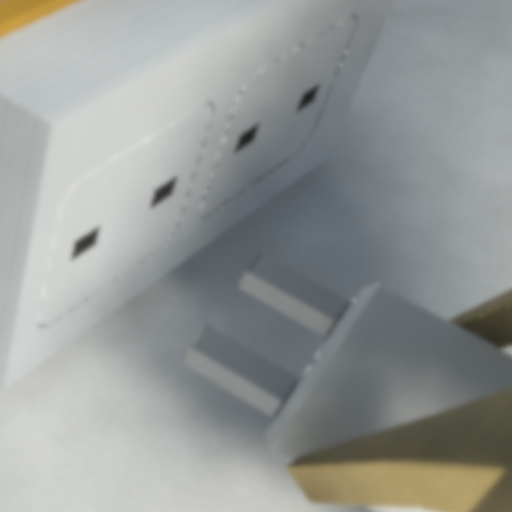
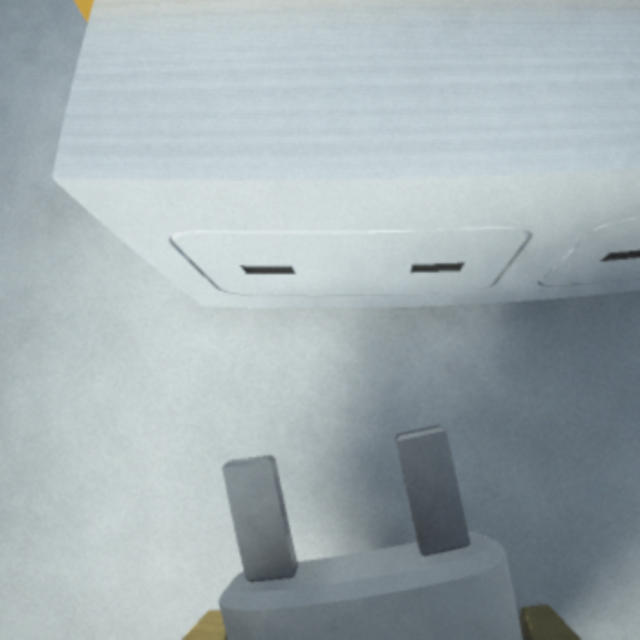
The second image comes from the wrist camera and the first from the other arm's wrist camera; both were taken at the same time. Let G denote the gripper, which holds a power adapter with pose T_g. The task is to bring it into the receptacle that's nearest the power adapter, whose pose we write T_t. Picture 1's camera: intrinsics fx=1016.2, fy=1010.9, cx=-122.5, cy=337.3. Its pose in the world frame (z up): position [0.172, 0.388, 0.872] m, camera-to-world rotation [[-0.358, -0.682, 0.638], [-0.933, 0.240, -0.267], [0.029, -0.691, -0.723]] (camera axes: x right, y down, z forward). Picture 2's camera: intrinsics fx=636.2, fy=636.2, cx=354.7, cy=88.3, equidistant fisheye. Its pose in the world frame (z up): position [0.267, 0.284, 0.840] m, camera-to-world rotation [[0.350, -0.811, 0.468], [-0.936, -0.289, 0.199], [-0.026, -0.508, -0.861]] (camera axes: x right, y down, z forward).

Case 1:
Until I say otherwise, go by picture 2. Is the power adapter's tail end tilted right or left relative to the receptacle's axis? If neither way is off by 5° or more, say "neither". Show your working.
Tip at (333, 446)
20 mm back along its center line: (363, 587)
If it were straight, that would be at (334, 594)
The difference has a component of 29.6 px right
At about 8.05 px/mm, that's 29.6 / 8.05 = 3.7 mm
Its tail end leans asin(3.7 / 20) = 11° that way, so its tip points left
Answer: Right

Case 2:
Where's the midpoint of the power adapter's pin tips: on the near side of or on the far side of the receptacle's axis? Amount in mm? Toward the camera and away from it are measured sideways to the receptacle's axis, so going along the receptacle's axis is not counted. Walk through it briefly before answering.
Picture 2: tip at (333, 446), receptacle at (352, 270)
Picture 1: tip at (221, 304), receptacle at (125, 216)
Let g be the gap along the axis, d the offset away from picture 2's camera, and s the offset to the right in picture 2
s ≈ -2.5 mm
In picture 2 it looks 23.0 mm out along the axis: 0.97 g + 0.25 d = 23.0
In picture 1 it looks 3.9 mm across the axis (down is positive): 0.78 d - 0.63 s = 3.9
Solving: g = 22.9 mm, d = 3.0 mm
Answer: 3.0 mm to the far side

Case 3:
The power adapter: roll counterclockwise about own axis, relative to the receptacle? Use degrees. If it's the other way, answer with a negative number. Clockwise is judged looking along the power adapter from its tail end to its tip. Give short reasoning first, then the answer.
Across its tip, its midline runs from (224, 461) to (443, 424)
Matched to the receptacle, that would run from (224, 461) to (443, 424)
So it's rolled about 0°
Answer: 0

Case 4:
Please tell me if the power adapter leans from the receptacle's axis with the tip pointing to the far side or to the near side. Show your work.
If it were straight, the power adapter would be seen about 92° from end-on
It's seen about 97° from end-on
Its tail end leans 97 - 92 = 5° to the far side, so its tip points to the near side
Answer: Near side

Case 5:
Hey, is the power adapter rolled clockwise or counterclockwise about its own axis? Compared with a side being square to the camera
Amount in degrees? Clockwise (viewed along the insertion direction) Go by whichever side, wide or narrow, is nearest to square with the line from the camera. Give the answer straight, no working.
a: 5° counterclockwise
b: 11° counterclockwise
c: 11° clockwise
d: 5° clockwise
a

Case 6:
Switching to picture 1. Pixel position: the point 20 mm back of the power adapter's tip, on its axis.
(334, 369)

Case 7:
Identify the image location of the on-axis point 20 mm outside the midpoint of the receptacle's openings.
(220, 275)

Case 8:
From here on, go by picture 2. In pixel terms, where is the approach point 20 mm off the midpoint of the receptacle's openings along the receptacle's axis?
(353, 423)

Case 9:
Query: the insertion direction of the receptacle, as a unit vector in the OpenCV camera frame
[-0.01, -0.86, 0.51]

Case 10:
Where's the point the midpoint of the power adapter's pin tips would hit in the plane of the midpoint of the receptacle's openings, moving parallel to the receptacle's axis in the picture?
(333, 275)

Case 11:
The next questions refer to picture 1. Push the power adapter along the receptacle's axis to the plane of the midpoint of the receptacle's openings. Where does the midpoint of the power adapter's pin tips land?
(113, 235)
